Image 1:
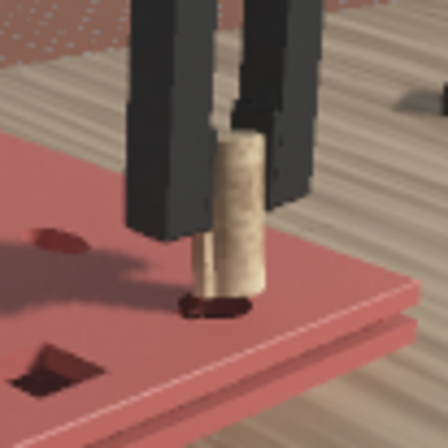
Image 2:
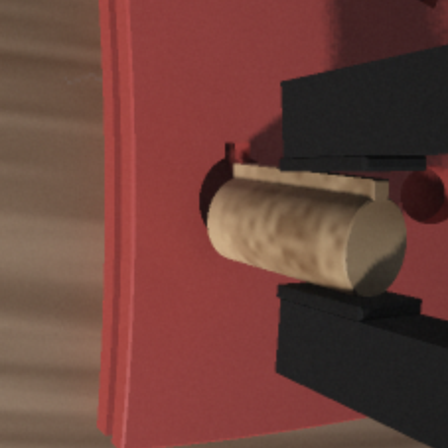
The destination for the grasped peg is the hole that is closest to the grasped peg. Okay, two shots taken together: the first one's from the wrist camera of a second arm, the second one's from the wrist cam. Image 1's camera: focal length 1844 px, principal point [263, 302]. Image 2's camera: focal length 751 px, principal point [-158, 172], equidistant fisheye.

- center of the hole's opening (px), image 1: [215, 304]
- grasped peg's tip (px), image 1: [230, 290]
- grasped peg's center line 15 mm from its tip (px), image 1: [228, 205]
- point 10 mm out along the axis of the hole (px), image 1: [218, 250]
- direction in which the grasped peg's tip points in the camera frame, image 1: [0.02, 0.97, 0.23]
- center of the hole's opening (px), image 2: [237, 200]
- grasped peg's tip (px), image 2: [238, 218]
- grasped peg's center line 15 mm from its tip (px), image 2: [308, 233]
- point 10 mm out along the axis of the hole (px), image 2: [272, 202]
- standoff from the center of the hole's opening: 0.0022 m
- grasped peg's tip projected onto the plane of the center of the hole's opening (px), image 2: [231, 217]
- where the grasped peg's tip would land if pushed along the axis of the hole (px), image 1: [229, 302]
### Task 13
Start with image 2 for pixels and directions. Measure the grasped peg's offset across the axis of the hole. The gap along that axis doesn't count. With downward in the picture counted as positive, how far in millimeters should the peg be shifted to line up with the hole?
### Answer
-2.6 mm
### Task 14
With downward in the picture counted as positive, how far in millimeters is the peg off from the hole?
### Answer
+2.6 mm
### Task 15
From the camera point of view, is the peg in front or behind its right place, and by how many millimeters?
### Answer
In front, 0.8 mm
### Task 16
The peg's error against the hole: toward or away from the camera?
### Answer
Toward
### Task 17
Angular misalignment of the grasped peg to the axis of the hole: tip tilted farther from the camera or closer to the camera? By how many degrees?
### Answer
10° closer
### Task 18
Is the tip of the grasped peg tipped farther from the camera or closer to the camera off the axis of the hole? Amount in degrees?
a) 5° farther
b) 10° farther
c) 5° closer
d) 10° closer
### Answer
d
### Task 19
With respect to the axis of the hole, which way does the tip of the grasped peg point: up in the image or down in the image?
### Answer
up
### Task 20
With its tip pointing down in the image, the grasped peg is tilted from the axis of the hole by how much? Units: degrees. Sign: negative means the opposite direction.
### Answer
-4
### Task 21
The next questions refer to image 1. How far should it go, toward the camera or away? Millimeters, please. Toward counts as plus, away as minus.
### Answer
+1.1 mm
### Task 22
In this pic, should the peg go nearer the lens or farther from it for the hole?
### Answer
Nearer
